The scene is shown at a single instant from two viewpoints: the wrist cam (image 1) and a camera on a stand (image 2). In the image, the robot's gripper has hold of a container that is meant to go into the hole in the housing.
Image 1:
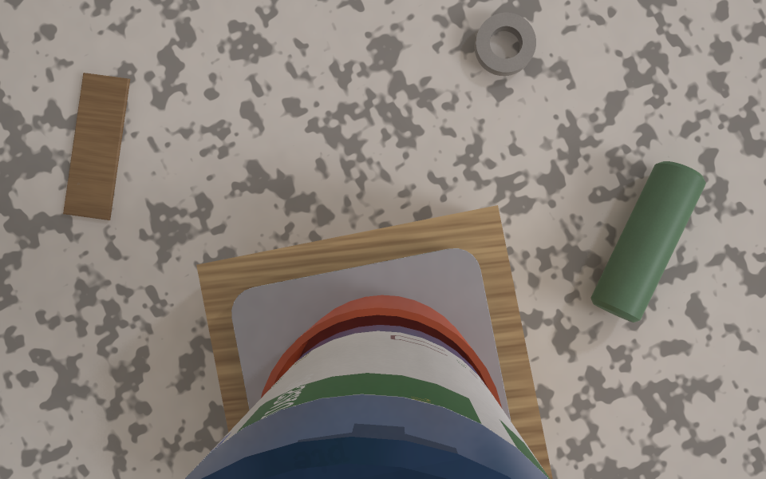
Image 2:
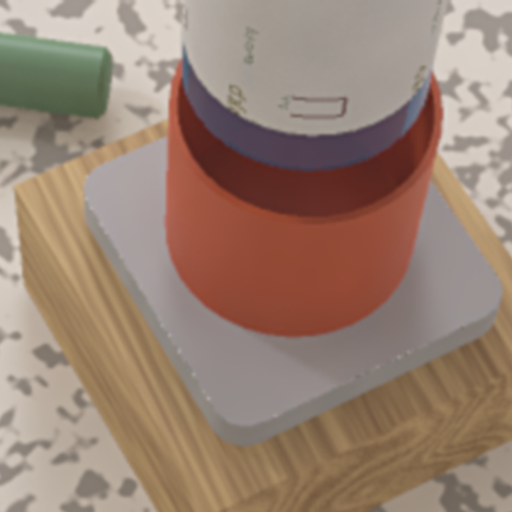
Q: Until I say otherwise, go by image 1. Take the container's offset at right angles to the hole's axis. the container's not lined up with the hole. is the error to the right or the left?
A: to the right
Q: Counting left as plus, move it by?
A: 0.8 mm
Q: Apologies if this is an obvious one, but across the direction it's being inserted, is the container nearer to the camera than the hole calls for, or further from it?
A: nearer
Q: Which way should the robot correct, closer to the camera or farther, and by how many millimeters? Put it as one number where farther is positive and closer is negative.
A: +1.3 mm
